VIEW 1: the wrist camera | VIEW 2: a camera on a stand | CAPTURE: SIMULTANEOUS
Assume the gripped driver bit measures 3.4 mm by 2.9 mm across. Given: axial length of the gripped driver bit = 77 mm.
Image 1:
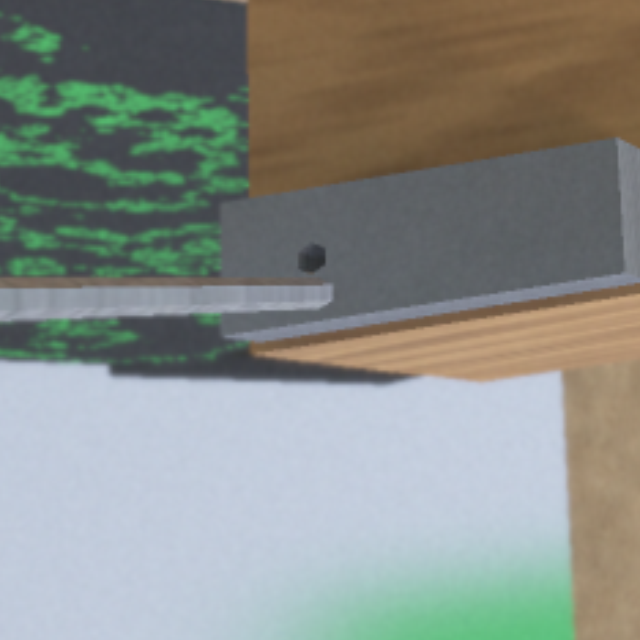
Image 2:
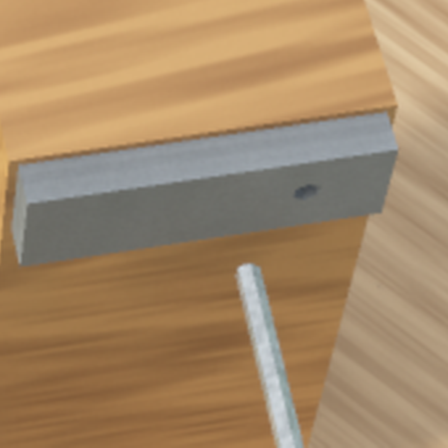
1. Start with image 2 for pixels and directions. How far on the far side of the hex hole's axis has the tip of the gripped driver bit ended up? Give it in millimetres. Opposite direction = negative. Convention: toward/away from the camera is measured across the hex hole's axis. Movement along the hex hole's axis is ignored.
-11.5
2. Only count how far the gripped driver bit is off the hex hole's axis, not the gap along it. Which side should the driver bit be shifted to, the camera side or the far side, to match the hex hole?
The far side, 11.5 mm.
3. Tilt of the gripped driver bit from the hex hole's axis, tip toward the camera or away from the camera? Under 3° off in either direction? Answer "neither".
Away
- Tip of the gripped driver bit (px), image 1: [319, 292]
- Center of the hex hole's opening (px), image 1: [311, 258]
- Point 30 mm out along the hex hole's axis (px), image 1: [74, 204]
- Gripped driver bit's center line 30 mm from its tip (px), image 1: [75, 298]
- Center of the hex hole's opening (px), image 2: [306, 192]
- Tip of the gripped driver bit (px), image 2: [247, 270]
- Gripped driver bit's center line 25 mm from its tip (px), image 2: [285, 428]
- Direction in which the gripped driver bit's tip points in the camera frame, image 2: [-0.13, -0.61, 0.78]
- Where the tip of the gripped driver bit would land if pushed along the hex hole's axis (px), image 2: [220, 173]
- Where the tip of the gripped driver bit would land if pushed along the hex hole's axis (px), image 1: [414, 311]
